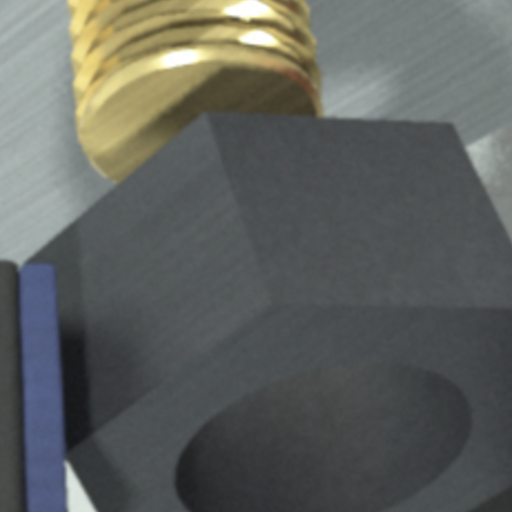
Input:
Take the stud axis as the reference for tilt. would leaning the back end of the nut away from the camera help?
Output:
yes
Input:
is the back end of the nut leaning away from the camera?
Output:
no
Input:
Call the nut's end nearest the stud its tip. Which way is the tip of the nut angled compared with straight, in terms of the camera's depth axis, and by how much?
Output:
Away from the camera, 5.0°
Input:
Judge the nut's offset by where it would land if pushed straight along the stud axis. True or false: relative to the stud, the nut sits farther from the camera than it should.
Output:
True
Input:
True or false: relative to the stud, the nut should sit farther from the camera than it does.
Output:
False
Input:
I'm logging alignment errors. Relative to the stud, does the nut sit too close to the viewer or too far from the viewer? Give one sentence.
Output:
It sits too far from the viewer.
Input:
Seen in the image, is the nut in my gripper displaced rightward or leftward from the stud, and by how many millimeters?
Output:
Rightward, 3 mm
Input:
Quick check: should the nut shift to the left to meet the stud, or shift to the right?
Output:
It should shift to the left.
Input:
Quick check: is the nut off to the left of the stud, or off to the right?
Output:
It's off to the right.
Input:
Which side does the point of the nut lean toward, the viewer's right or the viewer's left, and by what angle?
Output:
The viewer's left, 8.4°
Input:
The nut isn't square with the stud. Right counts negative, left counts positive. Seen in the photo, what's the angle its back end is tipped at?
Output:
-8.4°
